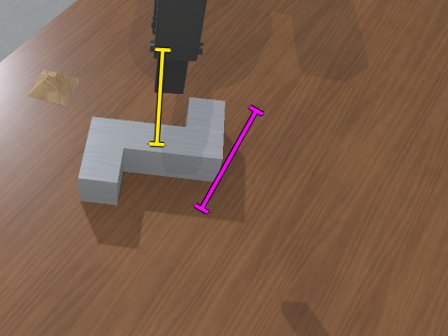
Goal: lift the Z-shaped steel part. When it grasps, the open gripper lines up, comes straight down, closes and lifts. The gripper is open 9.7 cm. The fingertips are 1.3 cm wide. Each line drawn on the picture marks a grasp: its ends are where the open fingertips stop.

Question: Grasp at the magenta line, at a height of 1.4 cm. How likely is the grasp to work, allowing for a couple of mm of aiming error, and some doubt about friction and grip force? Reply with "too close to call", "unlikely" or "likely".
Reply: unlikely
